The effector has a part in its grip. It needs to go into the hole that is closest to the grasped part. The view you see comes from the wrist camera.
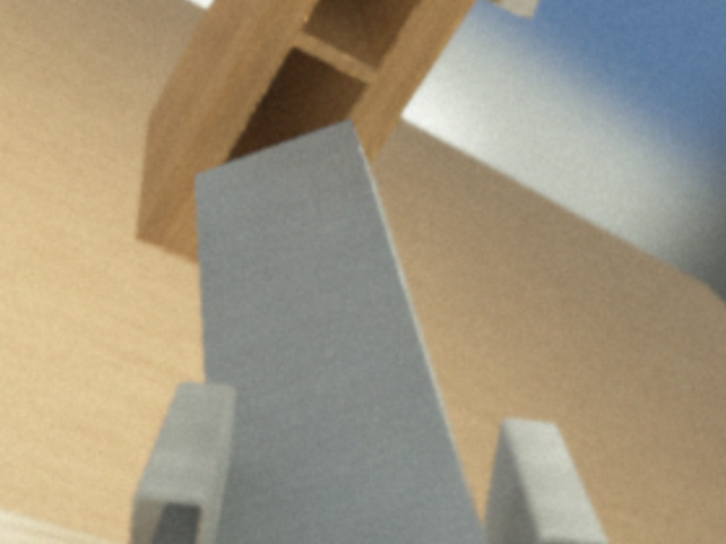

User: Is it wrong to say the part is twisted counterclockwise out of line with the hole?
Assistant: Yes
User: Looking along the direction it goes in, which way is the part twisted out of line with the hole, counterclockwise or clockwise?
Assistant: It's twisted 41° clockwise out of line.
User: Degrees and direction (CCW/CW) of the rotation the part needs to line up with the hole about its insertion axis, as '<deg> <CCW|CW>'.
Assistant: 41 CCW
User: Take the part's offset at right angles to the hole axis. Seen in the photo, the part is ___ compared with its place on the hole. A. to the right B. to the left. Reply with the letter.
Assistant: B
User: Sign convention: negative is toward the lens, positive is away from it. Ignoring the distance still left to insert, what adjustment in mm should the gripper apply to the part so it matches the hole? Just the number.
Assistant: -2
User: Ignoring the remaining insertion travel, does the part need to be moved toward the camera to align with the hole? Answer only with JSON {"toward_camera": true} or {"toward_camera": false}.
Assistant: {"toward_camera": true}
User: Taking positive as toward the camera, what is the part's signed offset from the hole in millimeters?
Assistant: -2 mm
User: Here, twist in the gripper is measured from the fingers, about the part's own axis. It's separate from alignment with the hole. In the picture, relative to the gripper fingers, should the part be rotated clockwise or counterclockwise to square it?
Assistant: It should be rotated clockwise.
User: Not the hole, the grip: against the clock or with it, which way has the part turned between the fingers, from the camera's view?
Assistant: against
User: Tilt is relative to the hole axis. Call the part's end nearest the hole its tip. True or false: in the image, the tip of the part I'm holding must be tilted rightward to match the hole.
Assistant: True
